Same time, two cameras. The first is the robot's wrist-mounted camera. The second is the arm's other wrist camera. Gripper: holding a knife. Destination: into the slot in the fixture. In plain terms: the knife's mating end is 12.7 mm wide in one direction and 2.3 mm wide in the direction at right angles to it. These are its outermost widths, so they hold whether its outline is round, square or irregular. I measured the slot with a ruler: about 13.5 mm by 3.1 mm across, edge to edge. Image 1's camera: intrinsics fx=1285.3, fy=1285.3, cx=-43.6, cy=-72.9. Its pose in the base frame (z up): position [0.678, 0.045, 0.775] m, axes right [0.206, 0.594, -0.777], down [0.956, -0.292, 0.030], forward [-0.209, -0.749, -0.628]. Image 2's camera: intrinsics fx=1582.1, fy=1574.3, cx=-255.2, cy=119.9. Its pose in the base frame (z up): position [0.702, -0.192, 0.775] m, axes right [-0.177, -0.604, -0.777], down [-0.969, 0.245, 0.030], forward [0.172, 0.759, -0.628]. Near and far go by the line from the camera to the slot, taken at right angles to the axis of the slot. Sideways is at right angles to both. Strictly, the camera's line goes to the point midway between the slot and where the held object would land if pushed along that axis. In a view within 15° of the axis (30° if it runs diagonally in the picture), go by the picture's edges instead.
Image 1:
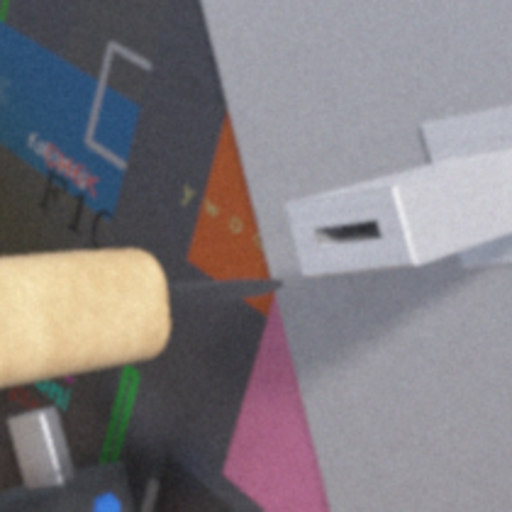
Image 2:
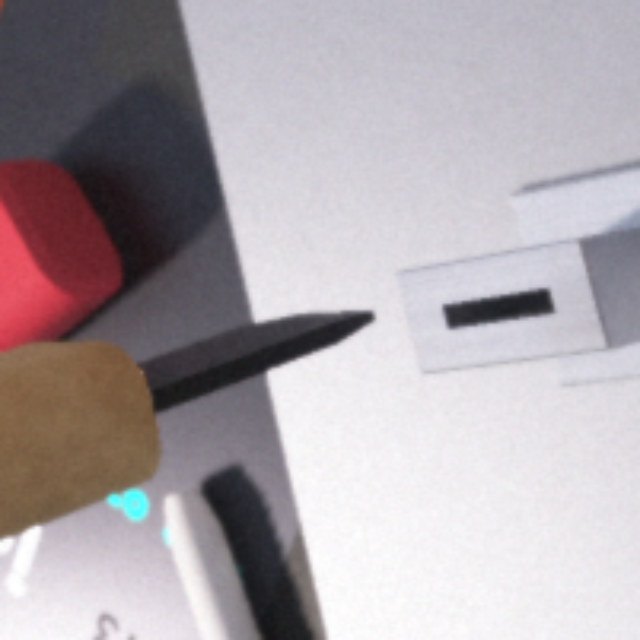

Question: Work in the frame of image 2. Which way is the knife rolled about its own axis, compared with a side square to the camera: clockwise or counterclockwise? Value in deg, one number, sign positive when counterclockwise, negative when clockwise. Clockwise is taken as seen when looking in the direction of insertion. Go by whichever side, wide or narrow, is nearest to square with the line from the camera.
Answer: -14

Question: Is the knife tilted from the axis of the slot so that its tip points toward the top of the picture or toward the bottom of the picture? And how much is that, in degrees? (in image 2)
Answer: 6 degrees up

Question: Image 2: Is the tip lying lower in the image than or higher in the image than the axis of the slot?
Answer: Higher

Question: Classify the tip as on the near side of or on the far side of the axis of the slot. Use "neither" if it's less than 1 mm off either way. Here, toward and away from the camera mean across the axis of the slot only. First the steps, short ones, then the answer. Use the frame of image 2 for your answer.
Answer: Image 2: tip at [337, 316], slot at [497, 309]
Image 1: tip at [253, 283], slot at [346, 233]
Let g be the gap along the axis, d the offset away from image 2's camera, and s the offset downward in image 2
s ≈ -2.9 mm
In image 2 it looks 15.8 mm out along the axis: 0.45 g + 0.89 d + 0.01 s = 15.8
In image 1 it looks 16.0 mm out along the axis: 0.6 g - 0.8 d - 0.07 s = 16.0
Solving: g = 29.9 mm, d = 2.7 mm
So: Far side

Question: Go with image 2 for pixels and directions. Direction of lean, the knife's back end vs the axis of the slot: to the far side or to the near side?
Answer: Far side

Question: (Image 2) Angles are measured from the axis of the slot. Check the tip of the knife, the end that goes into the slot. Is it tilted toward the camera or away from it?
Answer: Toward the camera

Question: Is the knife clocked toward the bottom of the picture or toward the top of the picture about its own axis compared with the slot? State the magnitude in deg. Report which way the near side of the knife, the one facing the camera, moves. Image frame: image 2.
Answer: 5 degrees down
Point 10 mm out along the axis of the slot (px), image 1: [311, 244]
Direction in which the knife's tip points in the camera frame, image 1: [0.68, 0.13, 0.72]
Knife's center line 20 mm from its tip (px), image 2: [211, 363]
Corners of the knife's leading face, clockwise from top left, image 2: [300, 313], [373, 309], [376, 320], [302, 323]
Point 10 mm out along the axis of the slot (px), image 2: [456, 318]
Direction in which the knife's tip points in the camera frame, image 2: [0.84, -0.18, 0.51]
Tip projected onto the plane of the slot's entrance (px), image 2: [469, 290]
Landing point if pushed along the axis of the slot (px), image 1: [364, 248]

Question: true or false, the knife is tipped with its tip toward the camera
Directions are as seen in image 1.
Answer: false
